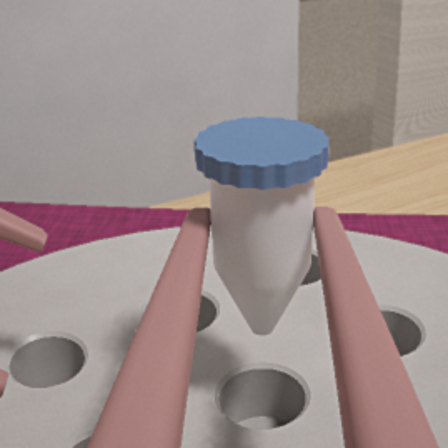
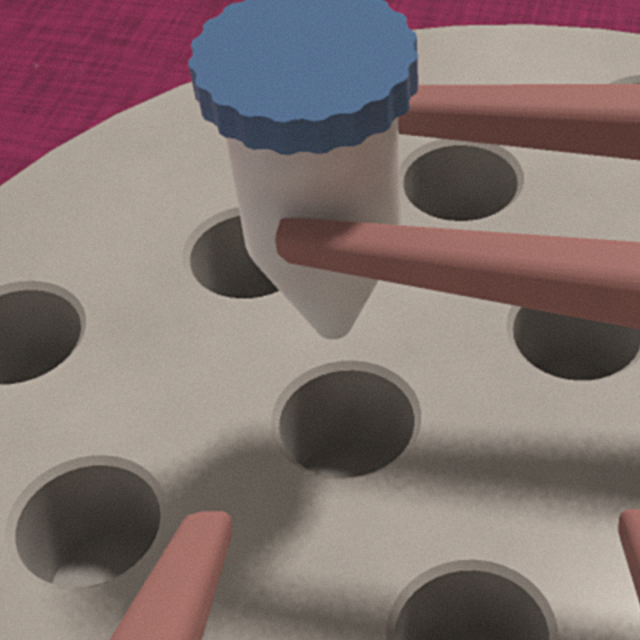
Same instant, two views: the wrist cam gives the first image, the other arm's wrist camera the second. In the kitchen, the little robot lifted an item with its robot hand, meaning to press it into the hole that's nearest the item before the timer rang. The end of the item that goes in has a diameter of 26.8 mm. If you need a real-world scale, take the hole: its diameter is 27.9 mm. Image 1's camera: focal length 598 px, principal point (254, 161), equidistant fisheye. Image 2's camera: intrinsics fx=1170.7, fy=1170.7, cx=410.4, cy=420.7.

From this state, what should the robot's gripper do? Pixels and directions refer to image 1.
Shift the item 1 mm closer to the camera. Then slide it straight in.
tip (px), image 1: (262, 328)
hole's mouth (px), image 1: (262, 394)
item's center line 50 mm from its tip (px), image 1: (261, 173)
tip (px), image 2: (333, 326)
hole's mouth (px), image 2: (346, 417)
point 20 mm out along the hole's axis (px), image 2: (339, 353)
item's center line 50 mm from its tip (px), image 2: (309, 103)
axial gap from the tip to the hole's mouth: 28 mm
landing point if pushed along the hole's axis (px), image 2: (343, 417)
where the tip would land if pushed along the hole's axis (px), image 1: (262, 393)
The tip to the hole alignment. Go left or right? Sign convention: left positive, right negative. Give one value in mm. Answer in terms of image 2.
-1
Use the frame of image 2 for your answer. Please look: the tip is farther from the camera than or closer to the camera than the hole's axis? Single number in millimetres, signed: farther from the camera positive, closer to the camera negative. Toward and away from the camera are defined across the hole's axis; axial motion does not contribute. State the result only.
0
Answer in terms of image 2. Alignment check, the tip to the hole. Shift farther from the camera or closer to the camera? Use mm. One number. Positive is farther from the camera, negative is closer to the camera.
0
